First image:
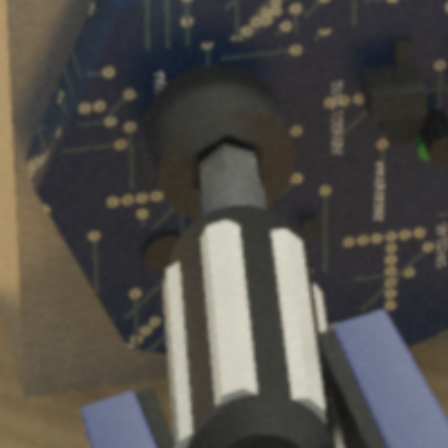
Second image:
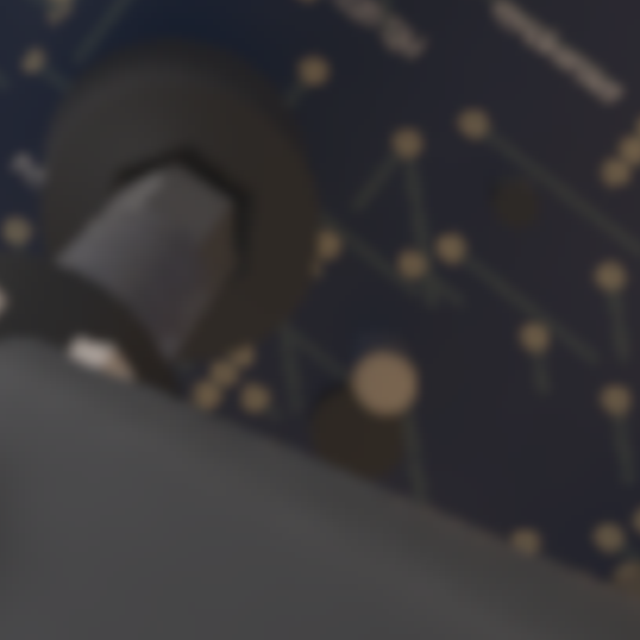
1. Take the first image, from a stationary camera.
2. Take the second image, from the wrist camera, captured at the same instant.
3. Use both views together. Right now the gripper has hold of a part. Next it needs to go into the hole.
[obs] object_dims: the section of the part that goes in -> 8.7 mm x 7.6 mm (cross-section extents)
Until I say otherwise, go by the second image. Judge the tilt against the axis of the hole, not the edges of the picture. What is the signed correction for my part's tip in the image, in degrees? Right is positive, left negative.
-15°
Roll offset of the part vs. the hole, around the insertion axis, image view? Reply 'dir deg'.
ccw 10
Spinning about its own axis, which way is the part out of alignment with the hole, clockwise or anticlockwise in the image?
It's out anticlockwise.
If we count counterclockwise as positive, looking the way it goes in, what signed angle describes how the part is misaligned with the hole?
10°
